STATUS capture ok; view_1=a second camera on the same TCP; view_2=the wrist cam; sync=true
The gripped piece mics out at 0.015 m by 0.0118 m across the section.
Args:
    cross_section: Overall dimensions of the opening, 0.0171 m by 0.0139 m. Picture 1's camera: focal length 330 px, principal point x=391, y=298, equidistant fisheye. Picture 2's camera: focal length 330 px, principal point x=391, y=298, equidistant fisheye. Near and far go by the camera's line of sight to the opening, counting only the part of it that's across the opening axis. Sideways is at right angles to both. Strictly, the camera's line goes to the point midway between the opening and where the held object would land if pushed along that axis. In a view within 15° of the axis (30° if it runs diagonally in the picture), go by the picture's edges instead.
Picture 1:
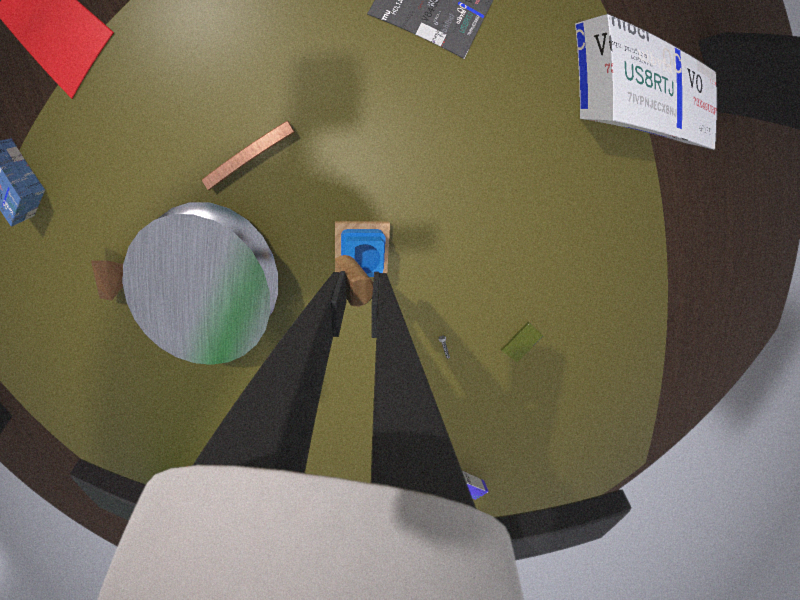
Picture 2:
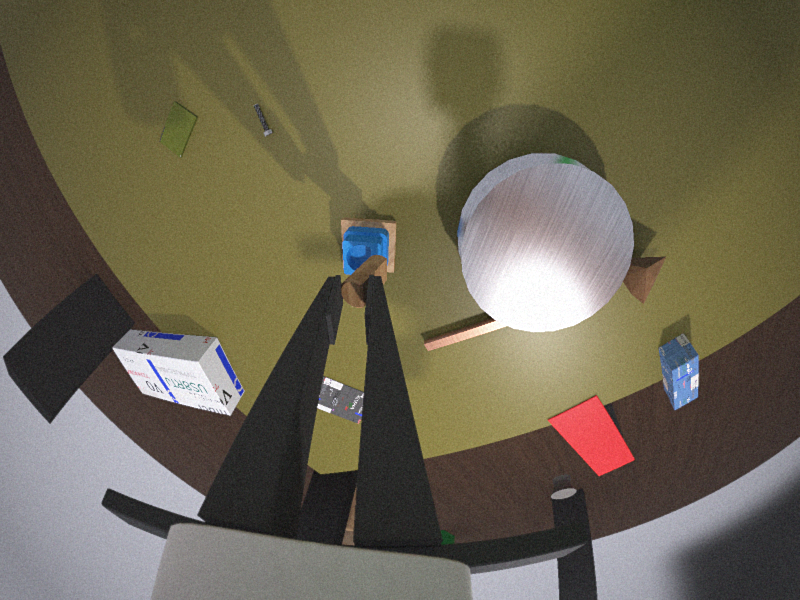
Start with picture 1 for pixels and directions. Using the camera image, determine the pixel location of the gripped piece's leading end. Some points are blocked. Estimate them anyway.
x=342, y=268

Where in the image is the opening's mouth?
x=364, y=259

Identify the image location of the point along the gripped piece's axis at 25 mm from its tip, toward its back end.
x=357, y=288

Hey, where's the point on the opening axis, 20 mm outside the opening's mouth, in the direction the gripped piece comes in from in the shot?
x=368, y=273

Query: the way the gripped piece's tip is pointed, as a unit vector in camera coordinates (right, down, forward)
[-0.39, -0.45, 0.80]

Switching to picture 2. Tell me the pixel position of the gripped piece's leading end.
x=380, y=267

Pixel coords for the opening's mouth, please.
x=361, y=259

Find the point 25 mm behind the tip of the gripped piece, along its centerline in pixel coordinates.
x=358, y=290

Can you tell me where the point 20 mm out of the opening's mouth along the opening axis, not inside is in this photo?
x=352, y=277

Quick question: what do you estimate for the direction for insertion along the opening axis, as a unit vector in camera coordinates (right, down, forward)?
[0.15, -0.54, 0.83]

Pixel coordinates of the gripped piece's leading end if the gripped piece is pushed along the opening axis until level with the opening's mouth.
x=383, y=259

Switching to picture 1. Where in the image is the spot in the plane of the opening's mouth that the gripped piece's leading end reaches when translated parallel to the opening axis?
x=342, y=261

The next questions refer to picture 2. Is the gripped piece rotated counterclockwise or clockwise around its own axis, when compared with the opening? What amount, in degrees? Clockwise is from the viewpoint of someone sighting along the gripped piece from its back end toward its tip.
counterclockwise, 1.6 degrees

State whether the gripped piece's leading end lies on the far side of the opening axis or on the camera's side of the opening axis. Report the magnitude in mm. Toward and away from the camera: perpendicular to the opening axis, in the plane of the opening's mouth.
camera's side, 5 mm

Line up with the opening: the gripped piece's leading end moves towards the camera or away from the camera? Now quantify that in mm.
away, 5 mm

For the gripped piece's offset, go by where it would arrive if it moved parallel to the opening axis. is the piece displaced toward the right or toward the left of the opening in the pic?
toward the right

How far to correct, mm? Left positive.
11 mm

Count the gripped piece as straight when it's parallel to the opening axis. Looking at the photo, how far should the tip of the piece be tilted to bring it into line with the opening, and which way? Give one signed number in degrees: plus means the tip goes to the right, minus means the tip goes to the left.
-12.8°
